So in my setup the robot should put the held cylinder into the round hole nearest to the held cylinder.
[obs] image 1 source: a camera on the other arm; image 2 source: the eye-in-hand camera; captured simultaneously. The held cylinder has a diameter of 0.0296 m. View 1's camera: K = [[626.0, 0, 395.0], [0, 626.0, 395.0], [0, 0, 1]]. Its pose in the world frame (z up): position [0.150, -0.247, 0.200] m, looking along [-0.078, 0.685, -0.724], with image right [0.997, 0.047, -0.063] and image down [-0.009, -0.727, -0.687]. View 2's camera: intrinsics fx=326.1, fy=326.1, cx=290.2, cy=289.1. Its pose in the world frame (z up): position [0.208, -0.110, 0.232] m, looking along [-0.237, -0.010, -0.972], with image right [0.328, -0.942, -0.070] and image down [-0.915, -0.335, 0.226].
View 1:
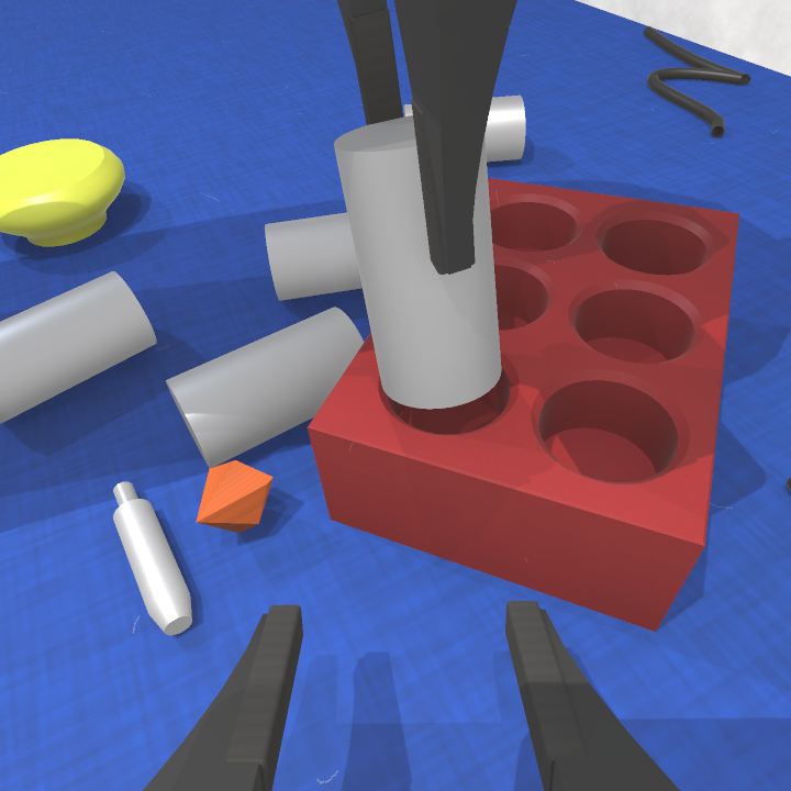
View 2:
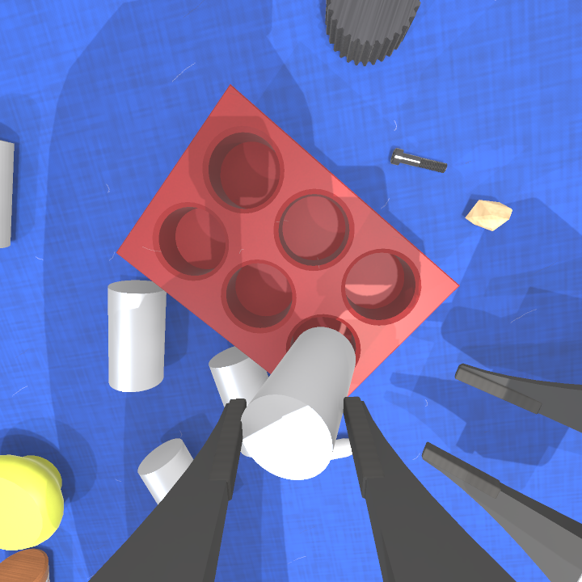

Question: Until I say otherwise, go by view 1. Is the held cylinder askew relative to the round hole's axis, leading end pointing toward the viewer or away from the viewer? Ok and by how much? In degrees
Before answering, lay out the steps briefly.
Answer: If it were straight, the held cylinder would be seen about 45° from end-on
It's seen about 58° from end-on
Its back end leans 58 - 45 = 13° away from the viewer, so its leading end points toward the viewer
Answer: 13° toward
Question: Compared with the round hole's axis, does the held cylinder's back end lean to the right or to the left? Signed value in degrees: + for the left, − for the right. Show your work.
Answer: Leading end at (440, 373)
50 mm back along its center line: (412, 166)
If it were straight, that would be at (438, 185)
The difference has a component of 26.4 px to the left
At about 5.11 px/mm, that's 26.4 / 5.11 = 5.2 mm
Its back end leans asin(5.2 / 50) = 6° that way, so its leading end points to the right
Answer: 6
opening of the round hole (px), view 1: (448, 381)
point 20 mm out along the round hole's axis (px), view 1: (447, 320)
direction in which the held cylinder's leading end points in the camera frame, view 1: [0.15, 0.82, 0.55]
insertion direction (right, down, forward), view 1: [0.06, 0.69, 0.72]
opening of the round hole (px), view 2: (323, 349)
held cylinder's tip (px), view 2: (323, 356)
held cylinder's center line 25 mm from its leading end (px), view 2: (310, 384)
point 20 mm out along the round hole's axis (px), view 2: (324, 369)
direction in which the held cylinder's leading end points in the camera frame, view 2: [0.30, -0.24, 0.92]
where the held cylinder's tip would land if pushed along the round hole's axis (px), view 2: (323, 353)
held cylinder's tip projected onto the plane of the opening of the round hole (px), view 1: (440, 384)
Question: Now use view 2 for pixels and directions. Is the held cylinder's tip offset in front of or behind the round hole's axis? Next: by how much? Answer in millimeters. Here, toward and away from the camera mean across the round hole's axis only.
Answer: 2.0 mm behind
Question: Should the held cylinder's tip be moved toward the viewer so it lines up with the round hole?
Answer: yes
